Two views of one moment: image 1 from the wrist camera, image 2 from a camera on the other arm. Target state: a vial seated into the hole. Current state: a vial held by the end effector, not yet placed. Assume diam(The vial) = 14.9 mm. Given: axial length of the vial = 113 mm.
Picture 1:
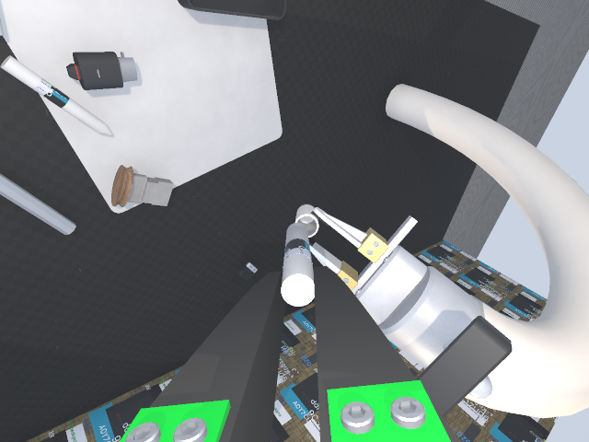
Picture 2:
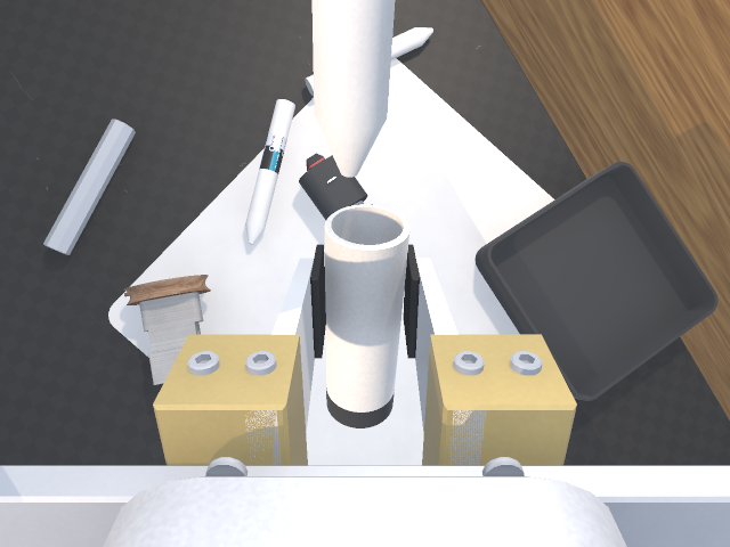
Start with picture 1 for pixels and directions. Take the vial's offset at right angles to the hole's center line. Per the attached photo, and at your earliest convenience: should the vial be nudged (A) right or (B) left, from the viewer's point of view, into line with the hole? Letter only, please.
A
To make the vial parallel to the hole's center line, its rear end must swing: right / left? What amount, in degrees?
2° left
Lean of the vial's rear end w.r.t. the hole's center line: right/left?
right
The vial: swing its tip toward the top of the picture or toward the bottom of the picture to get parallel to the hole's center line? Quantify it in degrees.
1° down
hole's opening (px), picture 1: (306, 226)
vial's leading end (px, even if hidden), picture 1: (296, 228)
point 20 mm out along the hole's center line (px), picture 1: (306, 231)
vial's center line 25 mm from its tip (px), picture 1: (297, 237)
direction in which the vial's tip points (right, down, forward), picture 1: [-0.01, -0.22, 0.97]
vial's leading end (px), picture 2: (349, 173)
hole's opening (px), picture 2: (367, 224)
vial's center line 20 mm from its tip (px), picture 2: (351, 82)
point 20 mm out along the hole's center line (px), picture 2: (371, 139)
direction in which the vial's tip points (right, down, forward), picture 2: [-0.04, 0.78, 0.63]
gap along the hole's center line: 9.5 mm
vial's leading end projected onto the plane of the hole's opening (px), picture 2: (348, 210)
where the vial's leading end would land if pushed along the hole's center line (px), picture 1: (297, 225)
